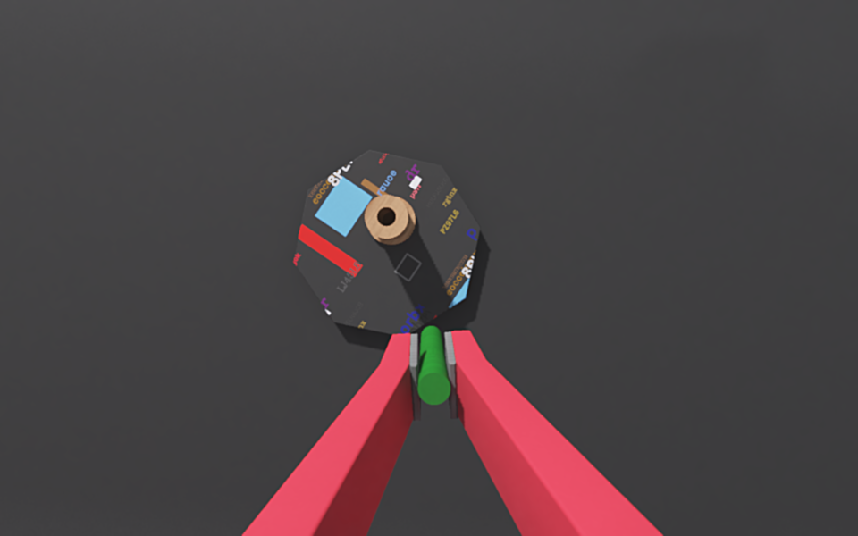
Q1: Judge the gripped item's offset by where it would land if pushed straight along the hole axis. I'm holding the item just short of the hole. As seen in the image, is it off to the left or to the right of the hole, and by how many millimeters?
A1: To the right, 15.8 mm
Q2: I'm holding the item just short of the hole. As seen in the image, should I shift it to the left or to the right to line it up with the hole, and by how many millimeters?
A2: To the left, 15.8 mm
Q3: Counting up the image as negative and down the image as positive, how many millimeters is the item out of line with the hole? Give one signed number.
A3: +39.9 mm
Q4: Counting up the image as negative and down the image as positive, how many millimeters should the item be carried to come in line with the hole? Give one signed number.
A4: -39.9 mm
